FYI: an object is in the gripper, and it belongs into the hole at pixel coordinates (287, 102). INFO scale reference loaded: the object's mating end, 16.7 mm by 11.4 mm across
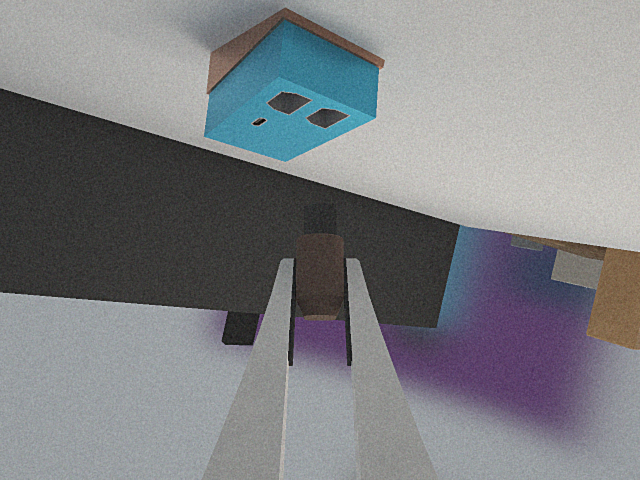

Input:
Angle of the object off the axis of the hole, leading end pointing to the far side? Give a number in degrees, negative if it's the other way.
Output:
+6
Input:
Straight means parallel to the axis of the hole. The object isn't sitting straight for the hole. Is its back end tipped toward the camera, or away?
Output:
Toward
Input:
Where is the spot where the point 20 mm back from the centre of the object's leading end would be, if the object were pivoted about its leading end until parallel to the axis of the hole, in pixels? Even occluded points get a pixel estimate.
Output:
(315, 264)
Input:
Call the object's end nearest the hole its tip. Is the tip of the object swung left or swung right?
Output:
It's swung left.
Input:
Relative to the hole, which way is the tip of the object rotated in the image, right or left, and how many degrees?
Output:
Left, 4 degrees
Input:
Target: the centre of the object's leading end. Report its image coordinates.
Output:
(320, 211)
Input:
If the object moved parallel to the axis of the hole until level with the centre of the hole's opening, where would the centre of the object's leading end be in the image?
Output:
(329, 98)
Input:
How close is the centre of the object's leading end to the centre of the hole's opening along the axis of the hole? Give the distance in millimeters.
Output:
45.2 mm
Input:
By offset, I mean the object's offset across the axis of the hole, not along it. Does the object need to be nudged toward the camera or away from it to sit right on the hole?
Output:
Away from it
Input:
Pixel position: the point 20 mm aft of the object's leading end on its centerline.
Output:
(320, 263)
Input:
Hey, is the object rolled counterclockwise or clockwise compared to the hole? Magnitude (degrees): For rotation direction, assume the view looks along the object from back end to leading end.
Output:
35 degrees counterclockwise
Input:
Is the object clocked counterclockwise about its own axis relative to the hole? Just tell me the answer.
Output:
Yes
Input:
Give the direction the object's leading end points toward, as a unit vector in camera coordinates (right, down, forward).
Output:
[0.00, -0.96, 0.29]
